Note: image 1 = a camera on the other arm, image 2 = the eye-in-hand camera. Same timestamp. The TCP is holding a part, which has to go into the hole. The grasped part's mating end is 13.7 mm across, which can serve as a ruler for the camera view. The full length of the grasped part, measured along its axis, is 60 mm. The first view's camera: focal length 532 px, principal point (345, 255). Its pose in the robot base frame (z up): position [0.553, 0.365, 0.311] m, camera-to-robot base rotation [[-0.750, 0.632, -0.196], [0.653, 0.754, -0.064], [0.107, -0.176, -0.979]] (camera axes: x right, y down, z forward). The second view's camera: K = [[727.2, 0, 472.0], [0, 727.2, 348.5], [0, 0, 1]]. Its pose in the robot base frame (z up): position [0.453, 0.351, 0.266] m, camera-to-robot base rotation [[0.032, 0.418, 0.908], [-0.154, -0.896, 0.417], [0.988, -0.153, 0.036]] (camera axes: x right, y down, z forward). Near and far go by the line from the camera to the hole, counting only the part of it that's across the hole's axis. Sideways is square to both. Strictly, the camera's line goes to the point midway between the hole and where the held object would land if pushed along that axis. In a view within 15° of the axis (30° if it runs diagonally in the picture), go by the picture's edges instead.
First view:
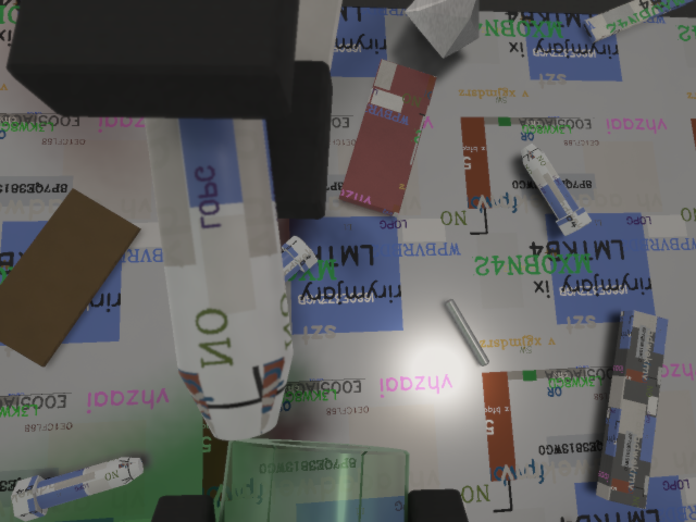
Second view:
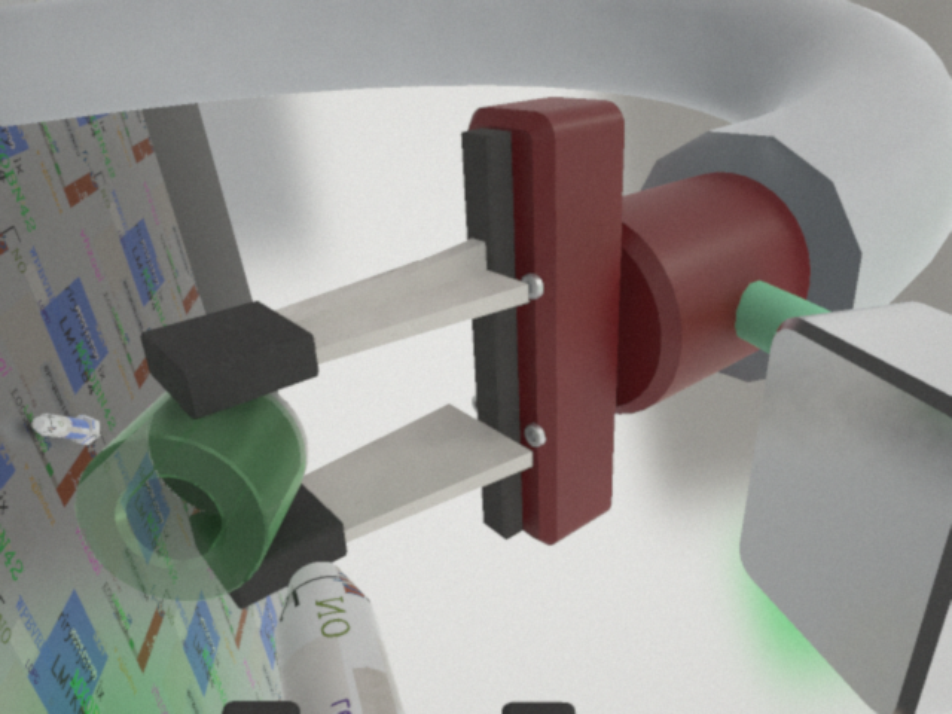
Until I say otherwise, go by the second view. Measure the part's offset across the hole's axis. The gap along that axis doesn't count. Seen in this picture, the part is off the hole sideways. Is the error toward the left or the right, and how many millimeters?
Toward the right, 22.4 mm

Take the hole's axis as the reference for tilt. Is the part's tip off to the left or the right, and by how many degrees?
The left, 24°

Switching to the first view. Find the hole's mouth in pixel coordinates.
(319, 444)

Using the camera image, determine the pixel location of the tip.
(245, 426)

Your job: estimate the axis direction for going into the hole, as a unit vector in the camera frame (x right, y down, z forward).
[-0.06, 0.95, -0.30]

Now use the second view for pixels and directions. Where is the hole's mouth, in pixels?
(170, 523)

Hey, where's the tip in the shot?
(316, 582)

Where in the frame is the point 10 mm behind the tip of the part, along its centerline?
(328, 637)

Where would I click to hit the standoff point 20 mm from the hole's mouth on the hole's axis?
(99, 618)

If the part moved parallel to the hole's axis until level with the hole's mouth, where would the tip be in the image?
(320, 572)

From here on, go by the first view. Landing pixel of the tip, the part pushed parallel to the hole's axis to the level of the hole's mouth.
(243, 446)
